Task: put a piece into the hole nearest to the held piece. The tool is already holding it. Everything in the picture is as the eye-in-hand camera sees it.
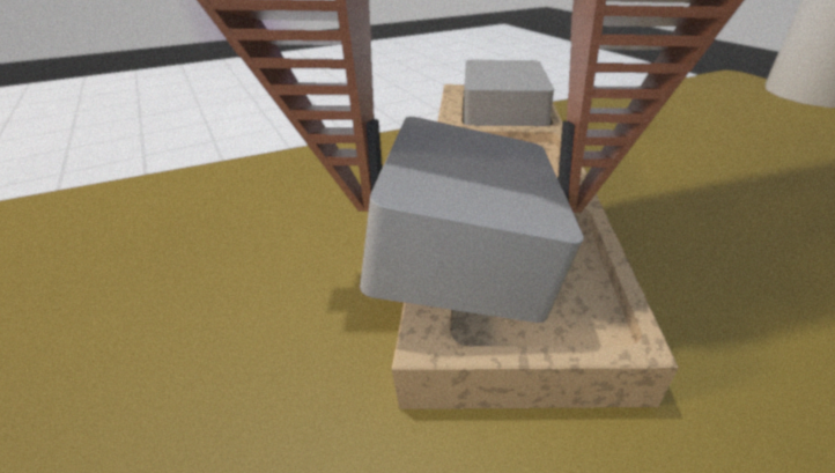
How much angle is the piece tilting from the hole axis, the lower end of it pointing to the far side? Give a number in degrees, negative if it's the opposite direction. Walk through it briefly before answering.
If it were straight, the piece would be seen about 51° from end-on
It's seen about 56° from end-on
Its upper end leans 56 - 51 = 5° to the far side, so its lower end points to the near side
Final answer: -5
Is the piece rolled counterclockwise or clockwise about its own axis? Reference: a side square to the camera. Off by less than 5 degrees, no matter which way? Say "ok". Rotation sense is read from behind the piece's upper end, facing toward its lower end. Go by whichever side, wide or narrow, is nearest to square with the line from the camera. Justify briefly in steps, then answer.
Across its lower end, its midline runs from [380, 225] to [533, 253]
Square to the camera, that would run from [383, 220] to [534, 259]
So it's rolled about 7° counterclockwise
Final answer: Counterclockwise
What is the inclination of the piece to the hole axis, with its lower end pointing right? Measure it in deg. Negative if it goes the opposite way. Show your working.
Lower end at [459, 239]
20 mm back along its center line: [475, 176]
If it were straight, that would be at [458, 178]
The difference has a component of 16.6 px right
At about 3.94 px/mm, that's 16.6 / 3.94 = 4.2 mm
Its upper end leans asin(4.2 / 20) = 12° that way, so its lower end points left
Final answer: -12
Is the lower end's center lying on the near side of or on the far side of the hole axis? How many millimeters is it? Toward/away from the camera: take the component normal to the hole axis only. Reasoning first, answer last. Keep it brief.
Lower end at [459, 239], hole at [533, 262]
Gap along the axis ≈ 8.1 mm
Pushed straight in, it lands at [459, 261]
Its miss has a component of 3.8 px to the near side
Scale that way ≈ 2.33 px/mm
Offset = 3.8 / 2.33 = 1.6 mm
Final answer: 1.6 mm to the near side
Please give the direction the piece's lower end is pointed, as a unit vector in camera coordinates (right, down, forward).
[-0.23, 0.84, 0.49]
